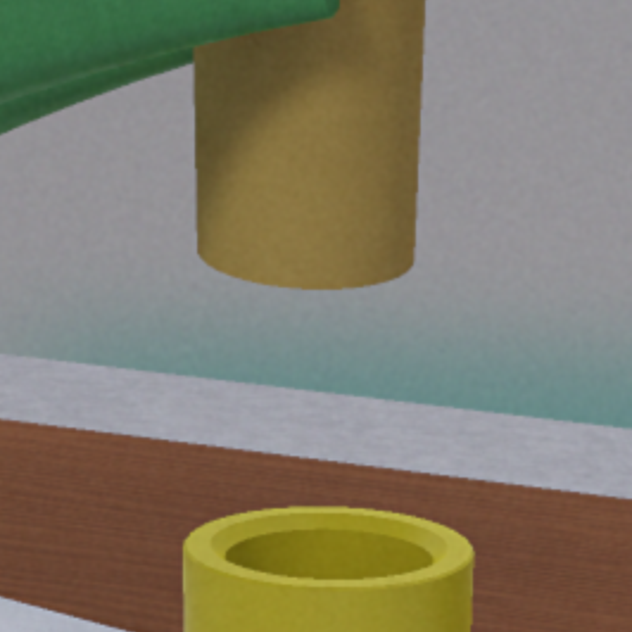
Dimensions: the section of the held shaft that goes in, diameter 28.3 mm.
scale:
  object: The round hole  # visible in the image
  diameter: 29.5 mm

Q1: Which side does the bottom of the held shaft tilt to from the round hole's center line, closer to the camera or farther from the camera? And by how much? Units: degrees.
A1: farther, 11°

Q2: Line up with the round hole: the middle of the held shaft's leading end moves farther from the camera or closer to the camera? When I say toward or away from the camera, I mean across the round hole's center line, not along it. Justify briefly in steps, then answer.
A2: Bottom at [306, 253], round hole at [330, 544]
Gap along the axis ≈ 41.3 mm
Pushed straight in, it lands at [304, 553]
Its miss has a component of 9.3 px closer to the camera
Scale that way ≈ 2.03 px/mm
Offset = 9.3 / 2.03 = 4.6 mm
Final answer: farther

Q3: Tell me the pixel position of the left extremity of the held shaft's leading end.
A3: [197, 247]

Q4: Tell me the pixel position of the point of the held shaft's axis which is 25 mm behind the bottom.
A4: [309, 59]

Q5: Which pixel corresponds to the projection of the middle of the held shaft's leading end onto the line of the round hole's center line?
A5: [334, 249]

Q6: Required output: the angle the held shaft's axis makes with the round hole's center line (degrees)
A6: 11°

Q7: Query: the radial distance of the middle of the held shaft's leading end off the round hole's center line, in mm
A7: 5.8 mm
